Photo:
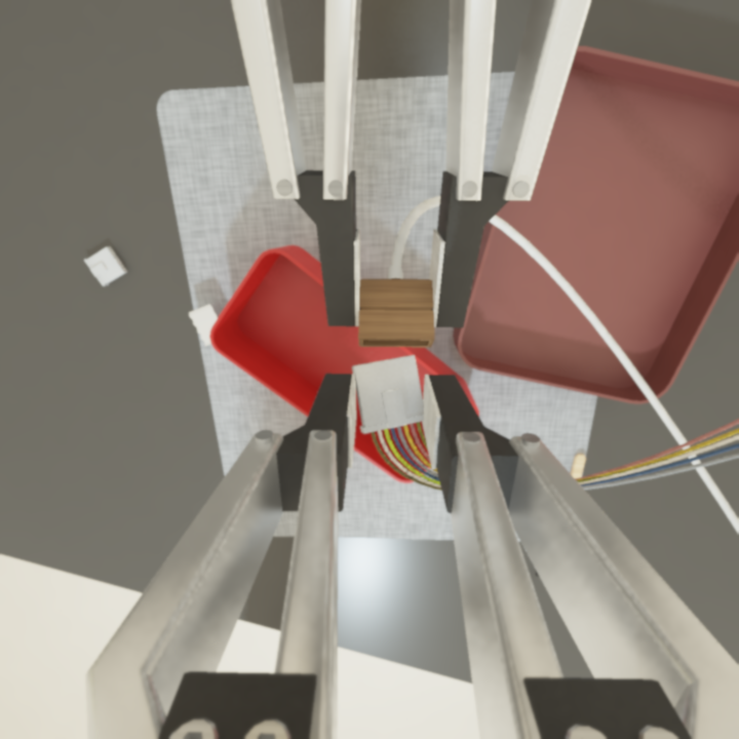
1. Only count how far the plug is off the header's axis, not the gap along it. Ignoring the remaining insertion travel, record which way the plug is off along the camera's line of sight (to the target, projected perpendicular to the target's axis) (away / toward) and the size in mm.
Away, 6.0 mm
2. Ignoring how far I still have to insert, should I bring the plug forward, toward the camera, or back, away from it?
I should bring it forward.
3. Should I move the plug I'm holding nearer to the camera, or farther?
I should move it nearer.
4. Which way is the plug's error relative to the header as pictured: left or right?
Left
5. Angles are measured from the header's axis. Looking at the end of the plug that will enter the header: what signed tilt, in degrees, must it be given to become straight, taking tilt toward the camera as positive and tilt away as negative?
-18°
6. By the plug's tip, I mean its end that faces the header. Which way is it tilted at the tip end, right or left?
left
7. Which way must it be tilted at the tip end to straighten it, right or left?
right
